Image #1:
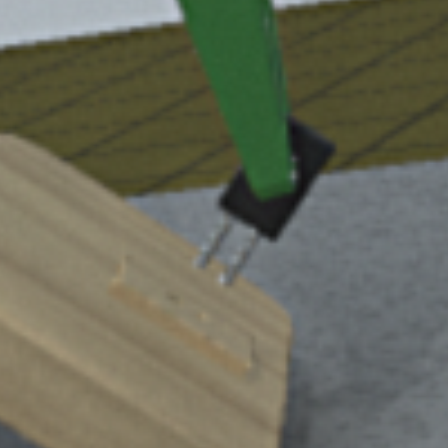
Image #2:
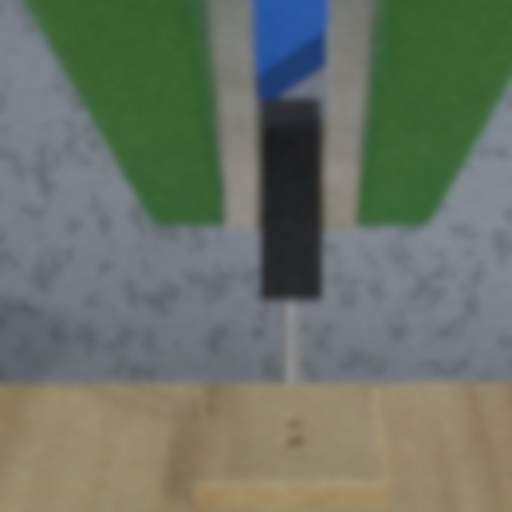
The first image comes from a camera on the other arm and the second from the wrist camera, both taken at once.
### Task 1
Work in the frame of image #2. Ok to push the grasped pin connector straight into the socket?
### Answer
Yes. It's lined up and straight, so slide it straight in.
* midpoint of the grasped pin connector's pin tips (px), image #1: (211, 274)
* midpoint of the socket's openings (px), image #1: (188, 307)
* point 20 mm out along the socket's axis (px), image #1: (282, 163)
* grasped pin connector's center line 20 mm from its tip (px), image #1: (306, 129)
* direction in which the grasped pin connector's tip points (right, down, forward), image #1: [-0.54, 0.80, 0.28]
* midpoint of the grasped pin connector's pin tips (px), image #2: (292, 374)
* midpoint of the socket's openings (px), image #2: (290, 430)
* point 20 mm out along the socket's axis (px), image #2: (289, 180)
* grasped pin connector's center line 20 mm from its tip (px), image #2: (290, 112)
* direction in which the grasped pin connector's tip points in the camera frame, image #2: [0.01, 0.84, 0.54]
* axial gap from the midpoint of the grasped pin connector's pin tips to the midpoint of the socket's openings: 5 mm
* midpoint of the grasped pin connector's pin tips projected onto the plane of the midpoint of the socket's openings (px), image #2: (292, 430)
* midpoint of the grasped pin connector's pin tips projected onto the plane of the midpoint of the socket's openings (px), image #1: (189, 308)
